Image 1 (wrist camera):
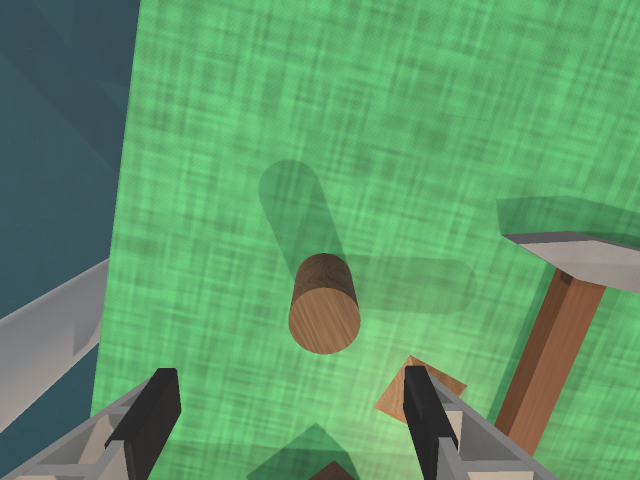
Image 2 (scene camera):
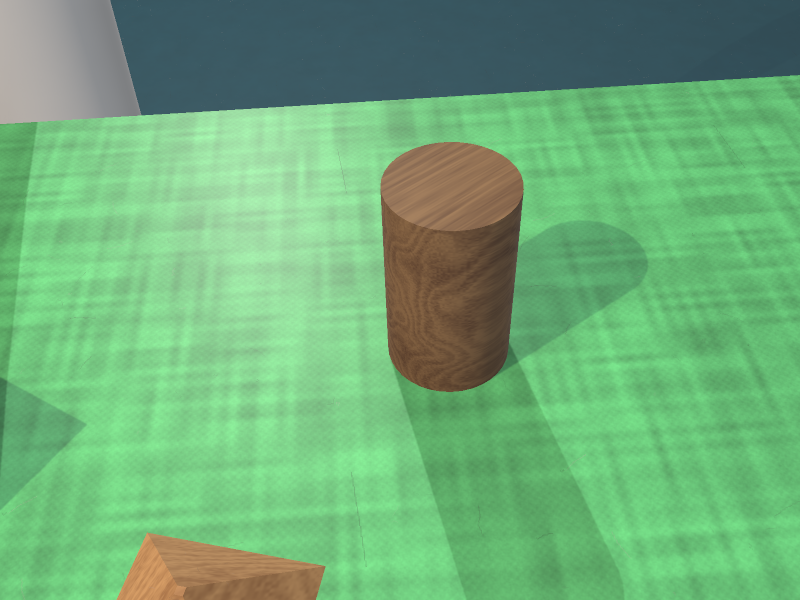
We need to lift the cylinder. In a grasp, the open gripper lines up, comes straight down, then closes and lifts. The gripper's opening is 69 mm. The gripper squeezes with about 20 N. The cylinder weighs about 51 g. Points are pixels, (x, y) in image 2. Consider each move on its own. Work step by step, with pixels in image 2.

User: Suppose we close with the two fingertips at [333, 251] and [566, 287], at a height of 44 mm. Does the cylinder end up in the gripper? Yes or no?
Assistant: Way in: clear.
The fingers overlap it by 23 mm from their tips.
Width at the pads: 38 mm
Once gripped, the pads press on it about 10° from head-on.
Weight: about 51 g
Center of mass: [449, 271], 10 mm horizontally from the middle of where it's gripped
The pads can hold that.
Answer: Yes

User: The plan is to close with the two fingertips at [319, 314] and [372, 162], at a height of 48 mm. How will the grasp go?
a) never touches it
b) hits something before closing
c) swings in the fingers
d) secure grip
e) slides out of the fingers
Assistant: Way in: clear.
Between the pads: nothing. They close 4 mm to the side of it.
Answer: a

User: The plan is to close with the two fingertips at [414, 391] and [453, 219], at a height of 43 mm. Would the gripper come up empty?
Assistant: Way in: a finger hits the cylinder at [431, 144].
Answer: Yes

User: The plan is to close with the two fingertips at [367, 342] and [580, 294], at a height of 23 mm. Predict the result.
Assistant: Way in: clear.
The fingers overlap it by 45 mm from their tips.
Width at the pads: 38 mm
Once gripped, the pads press on it about 10° from head-on.
Weight: about 51 g
Center of mass: [449, 271], 12 mm horizontally from the middle of where it's gripped
The pads can hold that.
Answer: It's held firmly, and lifts cleanly.

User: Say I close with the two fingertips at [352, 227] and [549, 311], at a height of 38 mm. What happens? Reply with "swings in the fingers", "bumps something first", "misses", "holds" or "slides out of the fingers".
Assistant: Way in: clear.
The fingers overlap it by 29 mm from their tips.
Width at the pads: 39 mm
Once gripped, the pads press on it head-on.
Weight: about 51 g
Center of mass: [449, 271], 3 mm horizontally from the middle of where it's gripped
The pads can hold that.
Answer: holds

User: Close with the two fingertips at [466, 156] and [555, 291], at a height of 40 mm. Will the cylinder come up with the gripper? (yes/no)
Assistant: Way in: clear.
The fingers overlap it by 28 mm from their tips.
They meet a corner or a slope.
That's too steep for friction to hold.
Answer: no
